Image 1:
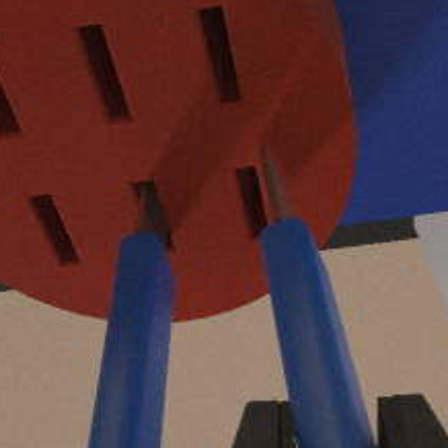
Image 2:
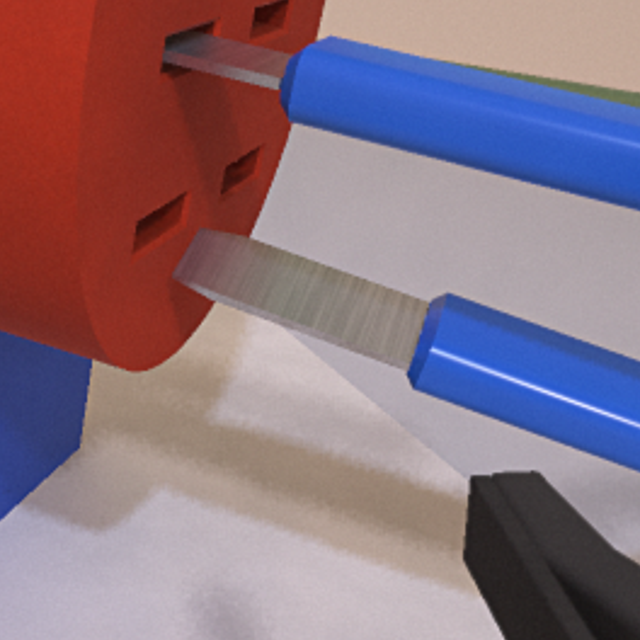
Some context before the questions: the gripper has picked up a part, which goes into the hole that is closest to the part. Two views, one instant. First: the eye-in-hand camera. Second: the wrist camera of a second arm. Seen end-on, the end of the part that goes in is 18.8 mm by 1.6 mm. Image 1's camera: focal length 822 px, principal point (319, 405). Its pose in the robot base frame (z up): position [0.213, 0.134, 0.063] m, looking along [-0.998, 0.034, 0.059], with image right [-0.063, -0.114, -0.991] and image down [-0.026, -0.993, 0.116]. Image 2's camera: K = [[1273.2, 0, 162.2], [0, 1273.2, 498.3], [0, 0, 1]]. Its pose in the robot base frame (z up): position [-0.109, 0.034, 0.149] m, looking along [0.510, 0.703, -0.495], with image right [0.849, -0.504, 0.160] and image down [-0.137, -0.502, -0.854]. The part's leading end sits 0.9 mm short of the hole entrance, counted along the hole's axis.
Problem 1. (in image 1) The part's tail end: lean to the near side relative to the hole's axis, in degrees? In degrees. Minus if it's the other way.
8

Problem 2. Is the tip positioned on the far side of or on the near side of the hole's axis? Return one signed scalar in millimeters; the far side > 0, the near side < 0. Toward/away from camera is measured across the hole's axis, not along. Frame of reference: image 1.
-12.7

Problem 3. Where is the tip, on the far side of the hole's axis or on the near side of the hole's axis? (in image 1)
near side

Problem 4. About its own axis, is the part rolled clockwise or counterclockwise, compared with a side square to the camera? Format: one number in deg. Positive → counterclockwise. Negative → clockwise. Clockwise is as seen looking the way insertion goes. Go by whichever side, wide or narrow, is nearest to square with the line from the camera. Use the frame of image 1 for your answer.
11

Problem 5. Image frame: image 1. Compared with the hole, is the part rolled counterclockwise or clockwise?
counterclockwise

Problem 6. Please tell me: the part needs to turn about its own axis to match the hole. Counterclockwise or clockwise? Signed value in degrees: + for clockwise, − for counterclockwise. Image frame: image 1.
13

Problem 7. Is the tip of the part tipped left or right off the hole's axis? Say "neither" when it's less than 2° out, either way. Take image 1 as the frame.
left

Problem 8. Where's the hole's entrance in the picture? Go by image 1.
(253, 205)

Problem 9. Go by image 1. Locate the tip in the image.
(273, 165)

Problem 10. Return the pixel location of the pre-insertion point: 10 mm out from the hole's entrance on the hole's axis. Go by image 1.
(253, 229)

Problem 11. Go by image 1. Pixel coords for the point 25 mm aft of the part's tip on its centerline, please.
(285, 216)

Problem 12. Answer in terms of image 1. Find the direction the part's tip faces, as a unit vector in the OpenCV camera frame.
[-0.15, -0.67, 0.73]

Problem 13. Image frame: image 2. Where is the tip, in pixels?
(186, 251)

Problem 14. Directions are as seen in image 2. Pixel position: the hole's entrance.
(162, 224)

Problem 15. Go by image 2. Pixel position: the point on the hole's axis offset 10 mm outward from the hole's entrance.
(222, 241)

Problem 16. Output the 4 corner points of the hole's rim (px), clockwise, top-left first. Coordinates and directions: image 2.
(138, 225), (190, 193), (184, 223), (132, 259)

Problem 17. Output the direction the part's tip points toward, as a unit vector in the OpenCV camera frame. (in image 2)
[-0.93, -0.35, 0.09]

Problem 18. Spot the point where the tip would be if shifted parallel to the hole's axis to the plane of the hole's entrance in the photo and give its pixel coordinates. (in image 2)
(181, 250)

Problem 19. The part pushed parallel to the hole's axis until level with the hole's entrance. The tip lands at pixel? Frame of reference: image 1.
(273, 163)
